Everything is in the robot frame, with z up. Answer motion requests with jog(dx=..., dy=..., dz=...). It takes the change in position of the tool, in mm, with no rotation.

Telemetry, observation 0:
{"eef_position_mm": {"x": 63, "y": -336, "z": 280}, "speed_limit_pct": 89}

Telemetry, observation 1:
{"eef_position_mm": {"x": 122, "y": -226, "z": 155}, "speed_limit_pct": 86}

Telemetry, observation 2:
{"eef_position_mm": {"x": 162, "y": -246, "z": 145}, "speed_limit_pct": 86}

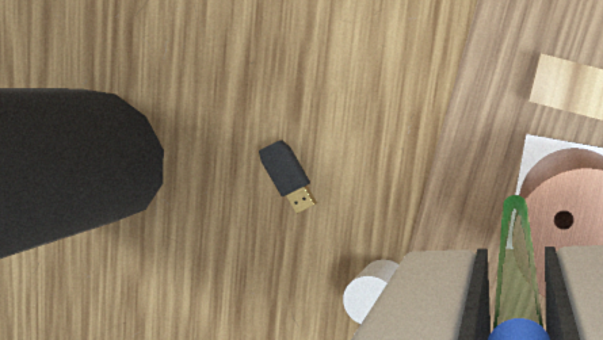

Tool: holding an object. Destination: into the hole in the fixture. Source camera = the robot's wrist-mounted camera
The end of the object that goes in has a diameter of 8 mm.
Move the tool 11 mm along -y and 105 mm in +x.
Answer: jog(dx=105, dy=-11, dz=0)
